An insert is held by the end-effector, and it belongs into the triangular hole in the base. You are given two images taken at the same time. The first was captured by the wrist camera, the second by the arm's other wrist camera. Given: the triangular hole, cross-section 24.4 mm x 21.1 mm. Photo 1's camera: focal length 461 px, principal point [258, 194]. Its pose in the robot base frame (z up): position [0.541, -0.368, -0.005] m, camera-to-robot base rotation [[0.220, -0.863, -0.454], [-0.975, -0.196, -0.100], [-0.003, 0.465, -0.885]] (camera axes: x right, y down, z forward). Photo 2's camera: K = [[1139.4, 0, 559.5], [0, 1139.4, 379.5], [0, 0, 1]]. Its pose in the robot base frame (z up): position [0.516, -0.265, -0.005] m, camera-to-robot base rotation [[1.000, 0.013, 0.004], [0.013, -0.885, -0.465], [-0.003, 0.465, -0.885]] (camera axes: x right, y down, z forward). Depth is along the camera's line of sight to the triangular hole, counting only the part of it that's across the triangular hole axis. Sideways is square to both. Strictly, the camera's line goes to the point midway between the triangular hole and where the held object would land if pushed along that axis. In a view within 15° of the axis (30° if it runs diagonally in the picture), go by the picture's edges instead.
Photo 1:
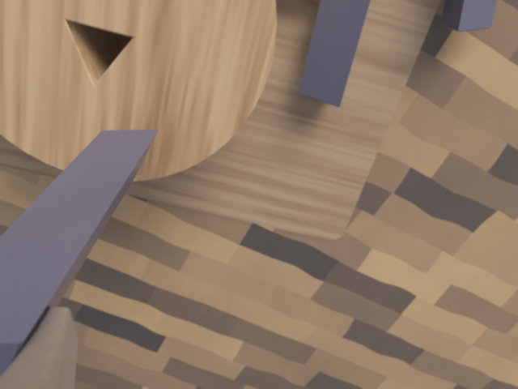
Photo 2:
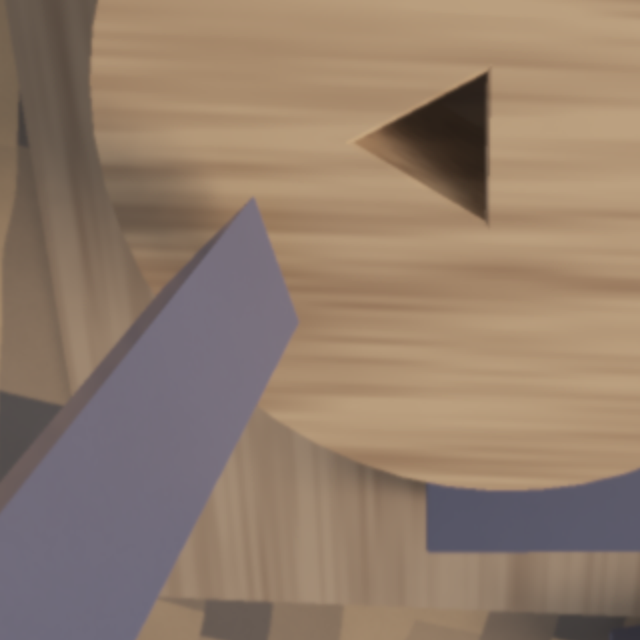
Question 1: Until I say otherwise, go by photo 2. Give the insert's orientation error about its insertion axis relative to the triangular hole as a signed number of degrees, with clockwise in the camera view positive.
-15°
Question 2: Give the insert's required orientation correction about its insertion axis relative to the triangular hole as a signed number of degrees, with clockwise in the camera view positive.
15°
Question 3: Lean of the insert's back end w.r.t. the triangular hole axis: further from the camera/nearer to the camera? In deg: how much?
nearer, 1°
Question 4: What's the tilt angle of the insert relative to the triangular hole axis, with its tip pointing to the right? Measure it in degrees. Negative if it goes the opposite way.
+1
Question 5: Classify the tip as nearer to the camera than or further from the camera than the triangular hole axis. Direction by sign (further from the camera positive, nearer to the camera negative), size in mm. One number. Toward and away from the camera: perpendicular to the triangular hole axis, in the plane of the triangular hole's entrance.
+31.4
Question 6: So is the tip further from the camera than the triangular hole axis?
yes
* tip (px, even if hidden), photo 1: [133, 144]
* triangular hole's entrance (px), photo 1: [97, 48]
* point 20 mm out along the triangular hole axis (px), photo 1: [78, 59]
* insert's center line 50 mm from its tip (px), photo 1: [88, 206]
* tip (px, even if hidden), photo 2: [240, 267]
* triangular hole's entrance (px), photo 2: [441, 147]
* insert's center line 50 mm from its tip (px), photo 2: [134, 417]
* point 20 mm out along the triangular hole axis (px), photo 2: [428, 187]
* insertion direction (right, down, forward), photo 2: [0.00, -0.46, 0.89]
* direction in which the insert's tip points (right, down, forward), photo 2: [0.00, -0.45, 0.89]
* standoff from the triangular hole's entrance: 7.1 mm
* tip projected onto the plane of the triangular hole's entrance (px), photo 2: [251, 251]
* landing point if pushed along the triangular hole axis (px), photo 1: [137, 138]
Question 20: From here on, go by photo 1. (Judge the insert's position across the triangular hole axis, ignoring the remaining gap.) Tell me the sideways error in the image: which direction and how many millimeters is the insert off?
Right, 10.4 mm
